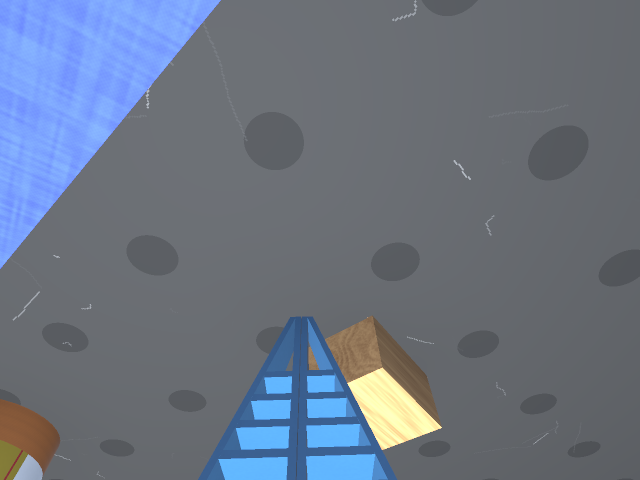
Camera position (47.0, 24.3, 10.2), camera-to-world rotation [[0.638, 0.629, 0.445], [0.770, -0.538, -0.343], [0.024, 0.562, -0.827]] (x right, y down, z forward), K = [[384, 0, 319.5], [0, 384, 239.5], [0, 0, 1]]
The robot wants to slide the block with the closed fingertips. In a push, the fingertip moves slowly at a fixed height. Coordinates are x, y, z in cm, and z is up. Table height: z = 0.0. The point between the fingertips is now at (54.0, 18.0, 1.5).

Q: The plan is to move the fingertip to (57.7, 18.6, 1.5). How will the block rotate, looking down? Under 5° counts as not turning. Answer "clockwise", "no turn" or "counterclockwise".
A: clockwise

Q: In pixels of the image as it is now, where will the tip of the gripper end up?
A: (383, 374)

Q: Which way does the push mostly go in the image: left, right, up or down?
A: right

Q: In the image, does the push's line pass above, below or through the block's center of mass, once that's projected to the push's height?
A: Above it
